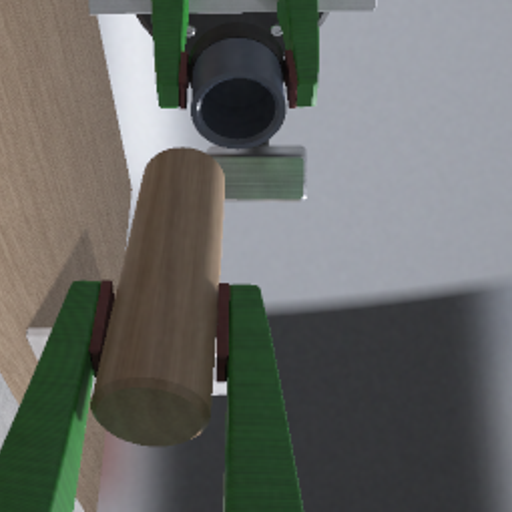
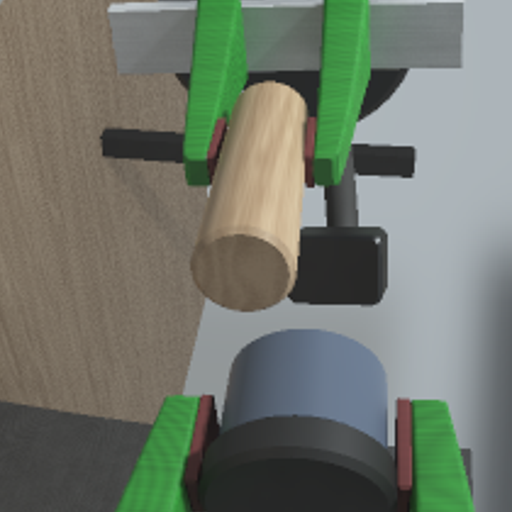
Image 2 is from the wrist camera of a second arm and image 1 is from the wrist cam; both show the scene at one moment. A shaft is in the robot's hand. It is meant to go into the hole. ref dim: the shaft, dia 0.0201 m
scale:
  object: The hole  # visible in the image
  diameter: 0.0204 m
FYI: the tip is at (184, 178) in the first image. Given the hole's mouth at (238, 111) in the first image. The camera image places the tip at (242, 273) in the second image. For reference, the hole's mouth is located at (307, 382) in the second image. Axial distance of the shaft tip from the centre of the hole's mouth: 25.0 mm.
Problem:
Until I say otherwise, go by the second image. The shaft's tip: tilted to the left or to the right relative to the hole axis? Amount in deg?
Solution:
Right, 1°
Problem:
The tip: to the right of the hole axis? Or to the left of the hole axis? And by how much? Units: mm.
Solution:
Left, 13.8 mm
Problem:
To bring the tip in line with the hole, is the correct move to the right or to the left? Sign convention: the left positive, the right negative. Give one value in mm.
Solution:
-13.8
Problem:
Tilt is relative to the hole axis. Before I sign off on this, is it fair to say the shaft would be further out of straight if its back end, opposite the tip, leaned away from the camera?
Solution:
Yes
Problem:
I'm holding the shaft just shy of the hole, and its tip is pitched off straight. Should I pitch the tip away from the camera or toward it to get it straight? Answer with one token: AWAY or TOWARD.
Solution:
AWAY
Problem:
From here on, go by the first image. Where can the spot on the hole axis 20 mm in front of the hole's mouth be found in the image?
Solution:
(239, 159)
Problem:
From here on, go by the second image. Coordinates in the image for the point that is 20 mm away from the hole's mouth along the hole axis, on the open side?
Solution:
(314, 300)
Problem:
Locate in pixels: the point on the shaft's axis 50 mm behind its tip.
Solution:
(264, 152)
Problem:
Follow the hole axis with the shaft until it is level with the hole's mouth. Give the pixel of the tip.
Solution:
(224, 372)
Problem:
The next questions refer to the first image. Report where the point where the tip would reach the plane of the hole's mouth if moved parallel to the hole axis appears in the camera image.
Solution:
(188, 118)
